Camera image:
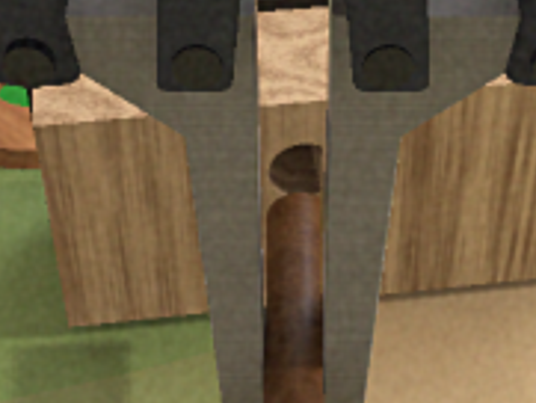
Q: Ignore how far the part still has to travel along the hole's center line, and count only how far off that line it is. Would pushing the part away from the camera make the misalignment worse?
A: Yes
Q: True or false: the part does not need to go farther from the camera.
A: True
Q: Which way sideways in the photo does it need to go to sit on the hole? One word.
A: right
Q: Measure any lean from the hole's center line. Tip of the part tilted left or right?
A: Right
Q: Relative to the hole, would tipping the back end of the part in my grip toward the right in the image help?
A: Yes
